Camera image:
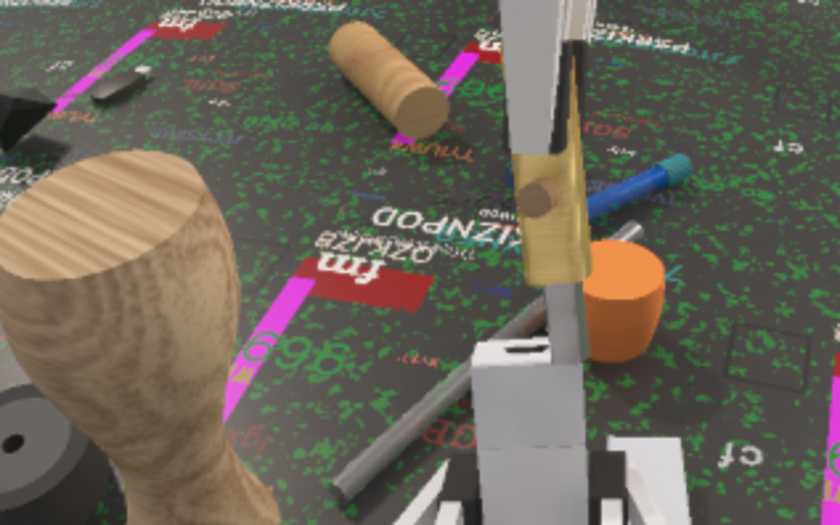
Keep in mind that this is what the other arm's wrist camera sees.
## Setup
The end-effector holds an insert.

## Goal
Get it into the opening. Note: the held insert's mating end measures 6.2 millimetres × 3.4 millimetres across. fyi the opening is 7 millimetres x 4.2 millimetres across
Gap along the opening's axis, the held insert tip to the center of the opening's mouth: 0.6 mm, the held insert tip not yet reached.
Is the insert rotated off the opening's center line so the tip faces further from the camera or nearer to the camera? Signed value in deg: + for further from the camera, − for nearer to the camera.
2
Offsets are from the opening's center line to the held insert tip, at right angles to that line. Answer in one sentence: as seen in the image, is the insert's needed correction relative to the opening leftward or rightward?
Its needed correction is leftward.
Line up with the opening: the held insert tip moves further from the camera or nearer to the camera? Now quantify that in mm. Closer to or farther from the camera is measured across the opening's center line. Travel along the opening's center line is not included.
10.2 mm further
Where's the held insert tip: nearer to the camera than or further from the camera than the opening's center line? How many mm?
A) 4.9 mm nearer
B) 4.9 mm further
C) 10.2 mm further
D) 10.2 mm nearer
D
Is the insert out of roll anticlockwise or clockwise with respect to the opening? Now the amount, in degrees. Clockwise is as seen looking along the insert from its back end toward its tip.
Hard to tell from this view: probably between 21° clockwise and 10° anticlockwise. I'd look again from closer, or from another side.
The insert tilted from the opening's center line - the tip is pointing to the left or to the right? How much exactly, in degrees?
3° right
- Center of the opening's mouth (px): [526, 349]
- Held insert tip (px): [568, 360]
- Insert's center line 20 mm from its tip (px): [555, 232]
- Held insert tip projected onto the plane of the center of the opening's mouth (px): [569, 364]
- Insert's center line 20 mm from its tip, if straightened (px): [563, 231]
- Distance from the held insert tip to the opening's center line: 12.1 mm
